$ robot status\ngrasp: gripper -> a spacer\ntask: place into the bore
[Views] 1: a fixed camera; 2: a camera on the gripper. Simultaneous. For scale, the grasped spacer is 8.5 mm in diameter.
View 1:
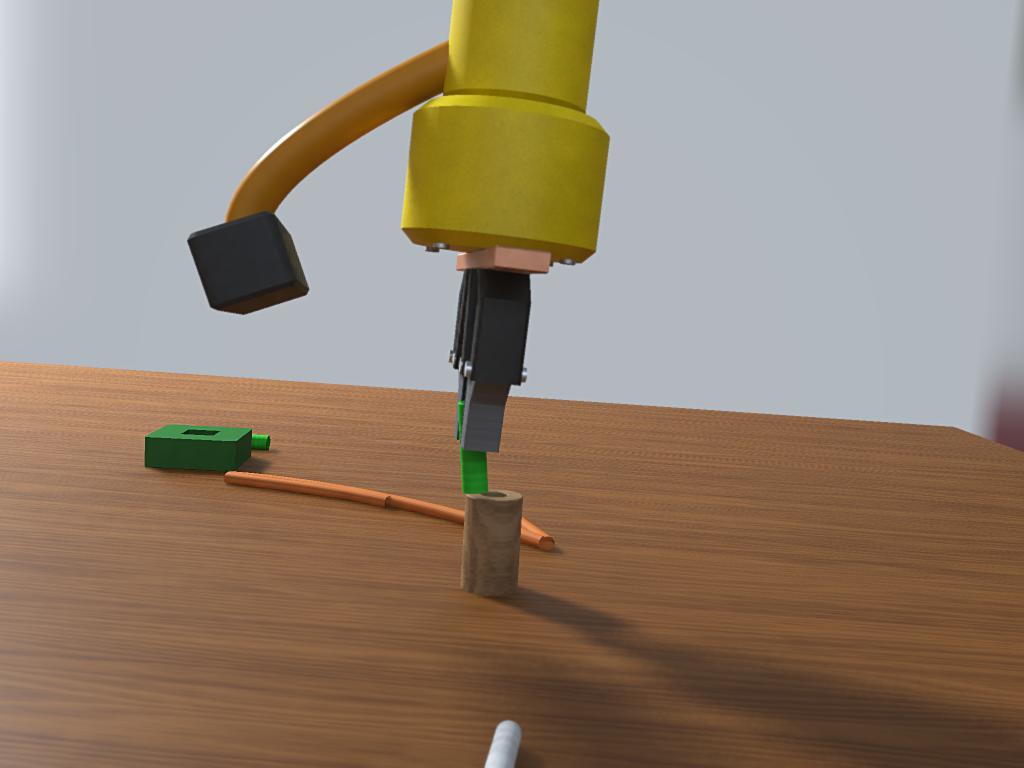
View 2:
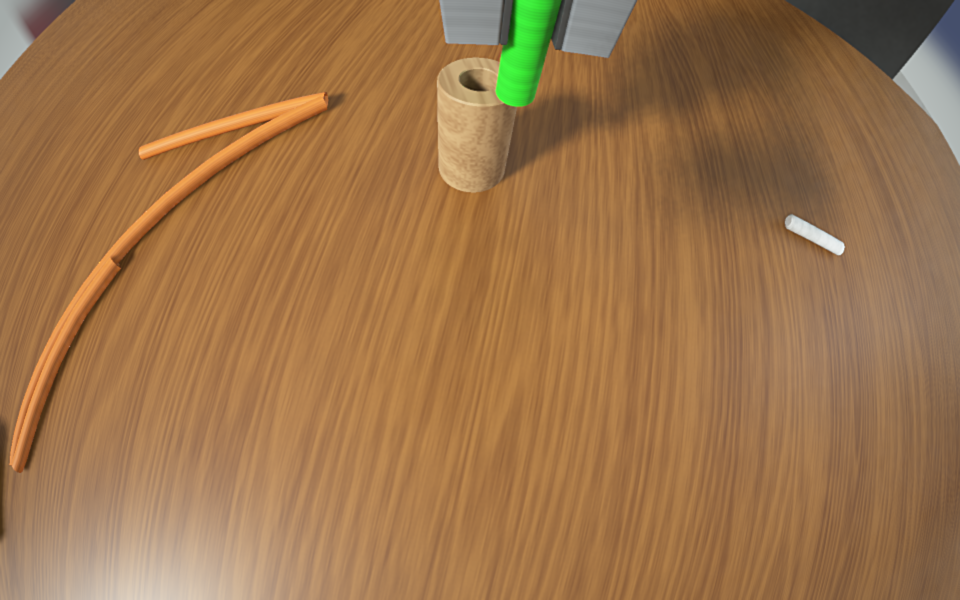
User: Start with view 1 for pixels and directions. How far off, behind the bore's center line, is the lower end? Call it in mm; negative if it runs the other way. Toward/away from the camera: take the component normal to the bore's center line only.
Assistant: -8.3
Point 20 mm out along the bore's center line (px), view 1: [498, 435]

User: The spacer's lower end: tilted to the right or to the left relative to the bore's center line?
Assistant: Right
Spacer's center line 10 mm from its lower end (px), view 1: [473, 461]
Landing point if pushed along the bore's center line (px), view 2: [513, 100]
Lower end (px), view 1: [475, 491]
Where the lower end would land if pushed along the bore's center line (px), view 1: [474, 498]
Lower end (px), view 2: [515, 92]
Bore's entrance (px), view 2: [479, 79]
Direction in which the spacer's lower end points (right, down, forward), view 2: [-0.06, 0.26, 0.96]

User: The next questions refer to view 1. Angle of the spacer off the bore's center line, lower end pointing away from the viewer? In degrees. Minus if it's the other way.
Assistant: 1

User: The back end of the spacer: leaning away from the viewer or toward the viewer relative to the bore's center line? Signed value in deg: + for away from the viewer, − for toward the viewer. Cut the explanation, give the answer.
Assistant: -1
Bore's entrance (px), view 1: [494, 494]
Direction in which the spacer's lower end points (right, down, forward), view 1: [0.04, 0.99, 0.11]

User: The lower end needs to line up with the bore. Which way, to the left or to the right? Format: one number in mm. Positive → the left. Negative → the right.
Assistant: -6.4
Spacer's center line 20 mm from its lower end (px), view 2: [531, 18]

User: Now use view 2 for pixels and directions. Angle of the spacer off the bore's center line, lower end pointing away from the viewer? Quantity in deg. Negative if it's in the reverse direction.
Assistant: 6
